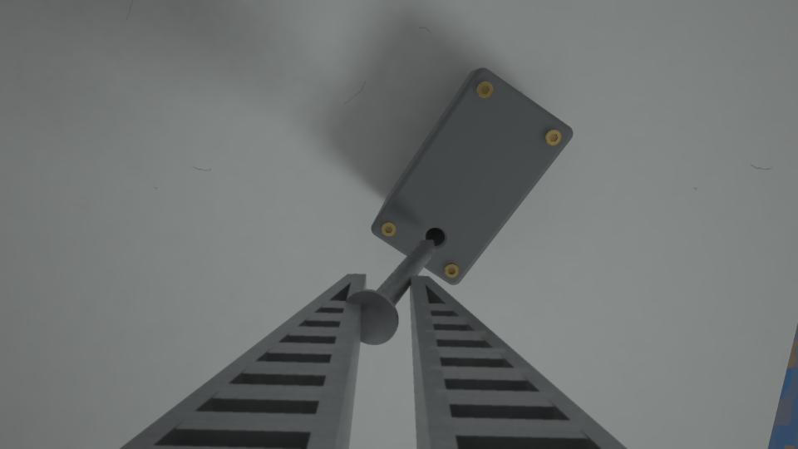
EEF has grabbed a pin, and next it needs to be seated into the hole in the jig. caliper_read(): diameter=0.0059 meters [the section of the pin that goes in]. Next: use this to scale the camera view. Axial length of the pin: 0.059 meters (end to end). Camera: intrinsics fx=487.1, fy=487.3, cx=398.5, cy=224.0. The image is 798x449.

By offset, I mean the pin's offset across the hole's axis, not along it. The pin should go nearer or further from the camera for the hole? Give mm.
Further, 0.7 mm.
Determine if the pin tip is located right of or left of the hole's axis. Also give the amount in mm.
0.7 mm left
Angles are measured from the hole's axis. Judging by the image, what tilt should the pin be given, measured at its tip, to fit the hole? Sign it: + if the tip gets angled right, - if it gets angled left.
-12°
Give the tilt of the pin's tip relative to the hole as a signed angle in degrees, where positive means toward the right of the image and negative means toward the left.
+12°
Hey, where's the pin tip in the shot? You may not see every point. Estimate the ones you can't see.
(432, 240)
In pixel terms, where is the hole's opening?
(434, 237)
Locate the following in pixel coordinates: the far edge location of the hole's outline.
(434, 246)
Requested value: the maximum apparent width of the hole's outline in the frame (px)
20
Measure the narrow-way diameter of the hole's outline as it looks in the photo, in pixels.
18
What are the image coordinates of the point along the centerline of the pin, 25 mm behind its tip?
(411, 266)
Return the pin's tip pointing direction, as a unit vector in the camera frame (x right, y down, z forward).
[0.30, -0.26, 0.92]
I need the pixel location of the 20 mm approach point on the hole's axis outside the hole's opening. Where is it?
(432, 258)
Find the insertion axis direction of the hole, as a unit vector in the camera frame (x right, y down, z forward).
[0.10, -0.29, 0.95]
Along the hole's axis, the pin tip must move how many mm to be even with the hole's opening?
5.7 mm
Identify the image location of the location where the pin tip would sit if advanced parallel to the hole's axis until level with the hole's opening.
(433, 235)
